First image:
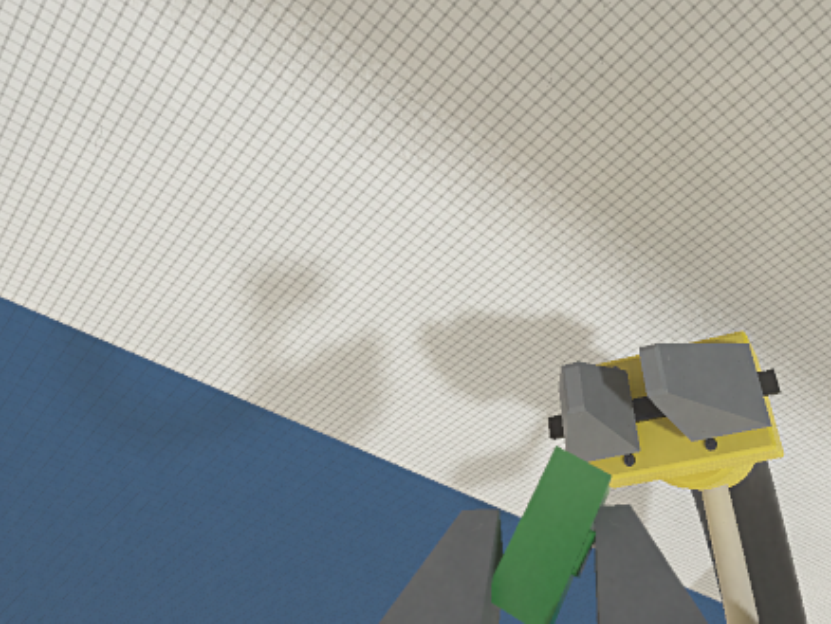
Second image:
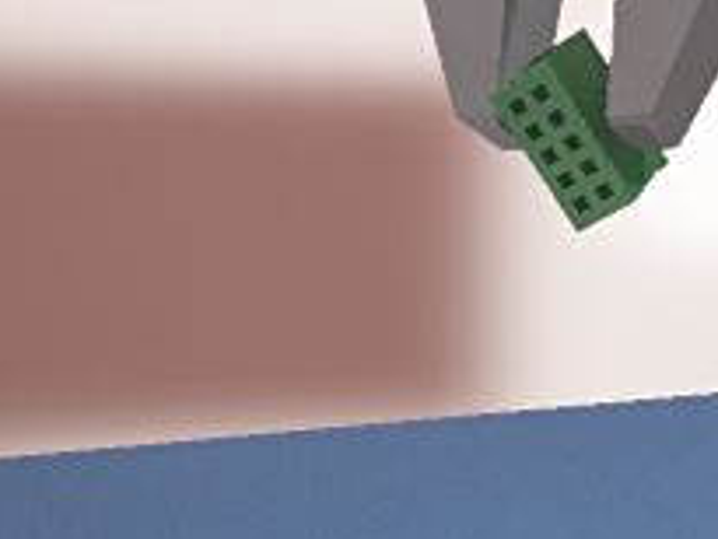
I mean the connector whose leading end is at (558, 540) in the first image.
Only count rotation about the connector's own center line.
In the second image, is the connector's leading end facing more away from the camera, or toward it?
Toward
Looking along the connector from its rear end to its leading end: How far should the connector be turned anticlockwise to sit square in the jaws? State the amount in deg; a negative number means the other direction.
27.9
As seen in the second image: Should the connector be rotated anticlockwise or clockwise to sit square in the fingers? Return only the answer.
Clockwise
